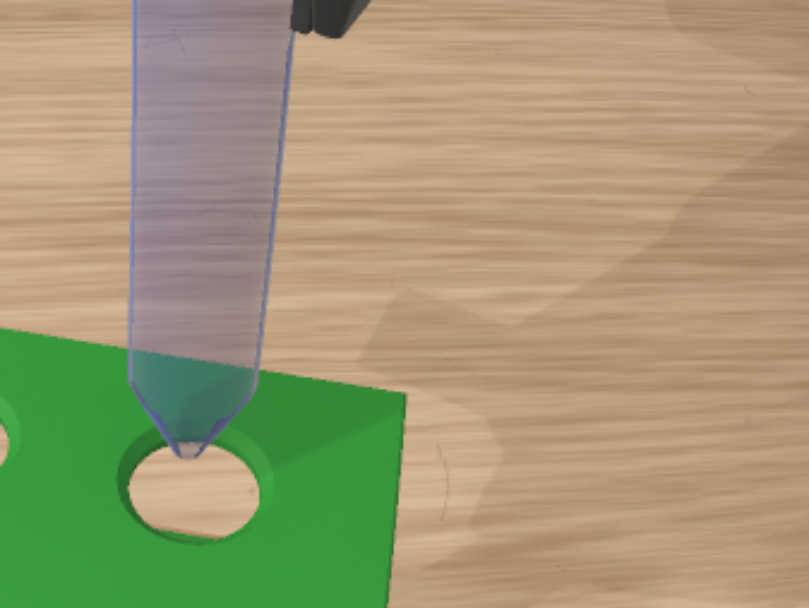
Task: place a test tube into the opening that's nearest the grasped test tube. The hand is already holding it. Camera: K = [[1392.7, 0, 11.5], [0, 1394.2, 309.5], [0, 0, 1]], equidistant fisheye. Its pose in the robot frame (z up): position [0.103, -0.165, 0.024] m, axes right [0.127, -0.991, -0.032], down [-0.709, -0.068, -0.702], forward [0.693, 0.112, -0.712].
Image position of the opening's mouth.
(195, 480)
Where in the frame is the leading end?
(187, 447)
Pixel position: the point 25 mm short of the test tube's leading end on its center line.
(200, 266)
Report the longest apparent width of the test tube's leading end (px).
31
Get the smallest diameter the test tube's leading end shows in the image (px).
24
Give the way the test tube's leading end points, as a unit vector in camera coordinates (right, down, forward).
[0.05, 0.71, 0.71]
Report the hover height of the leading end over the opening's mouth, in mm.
0.2
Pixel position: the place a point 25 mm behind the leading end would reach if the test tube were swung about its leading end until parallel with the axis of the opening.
(204, 267)
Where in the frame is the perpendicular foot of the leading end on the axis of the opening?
(195, 478)
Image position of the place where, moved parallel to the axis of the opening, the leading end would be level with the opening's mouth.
(187, 448)
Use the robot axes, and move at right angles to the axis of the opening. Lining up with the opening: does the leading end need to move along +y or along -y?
-y
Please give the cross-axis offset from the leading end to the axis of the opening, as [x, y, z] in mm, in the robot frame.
[-3.9, -1.0, 0.0]
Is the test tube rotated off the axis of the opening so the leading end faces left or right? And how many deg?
1° right
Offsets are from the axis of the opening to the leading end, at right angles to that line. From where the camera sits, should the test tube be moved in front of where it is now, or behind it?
in front
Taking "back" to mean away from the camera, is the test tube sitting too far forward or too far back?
too far back
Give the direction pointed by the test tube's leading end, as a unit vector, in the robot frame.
[-0.01, -0.02, -1.00]
